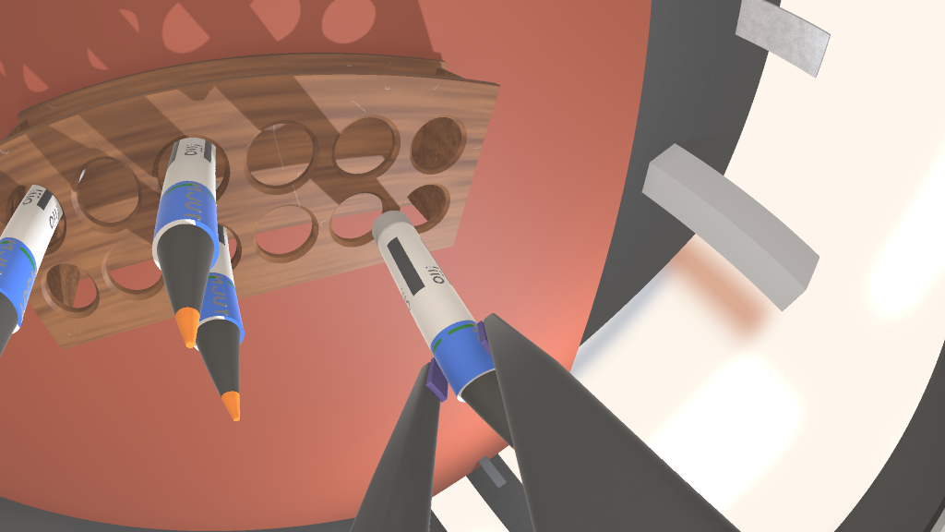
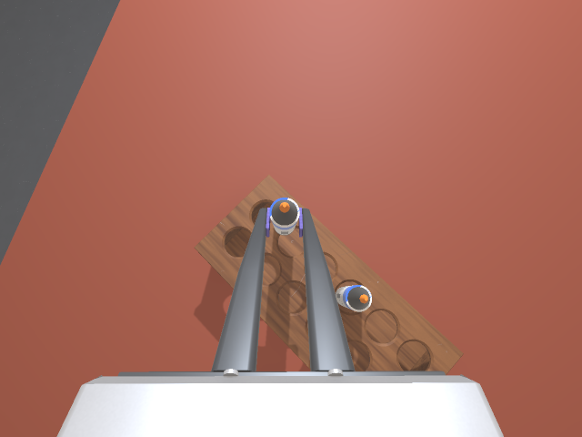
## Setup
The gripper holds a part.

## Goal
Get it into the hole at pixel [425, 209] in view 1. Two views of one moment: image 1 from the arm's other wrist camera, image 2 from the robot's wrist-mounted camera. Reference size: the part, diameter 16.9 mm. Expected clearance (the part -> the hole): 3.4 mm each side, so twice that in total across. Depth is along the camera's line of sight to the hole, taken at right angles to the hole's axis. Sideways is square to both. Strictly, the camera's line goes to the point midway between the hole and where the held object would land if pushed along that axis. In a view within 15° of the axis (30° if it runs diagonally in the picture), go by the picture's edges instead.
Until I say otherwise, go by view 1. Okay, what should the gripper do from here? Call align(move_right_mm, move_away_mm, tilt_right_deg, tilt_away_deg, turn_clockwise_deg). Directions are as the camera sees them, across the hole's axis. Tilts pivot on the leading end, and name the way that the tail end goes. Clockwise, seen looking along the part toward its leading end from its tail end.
align(16.5, 7.5, 5, 6, 0)
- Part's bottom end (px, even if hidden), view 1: (389,226)
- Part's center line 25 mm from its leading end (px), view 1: (410,262)
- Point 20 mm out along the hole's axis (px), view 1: (448,235)
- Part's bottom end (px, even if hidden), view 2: (284,225)
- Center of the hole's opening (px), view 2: (265,215)
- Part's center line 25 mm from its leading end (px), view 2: (284,222)
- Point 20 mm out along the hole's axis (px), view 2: (261,209)
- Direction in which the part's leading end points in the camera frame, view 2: [-0.02, 0.11, 0.99]
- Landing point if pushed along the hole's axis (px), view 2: (284,225)
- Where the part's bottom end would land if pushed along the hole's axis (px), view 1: (388,224)
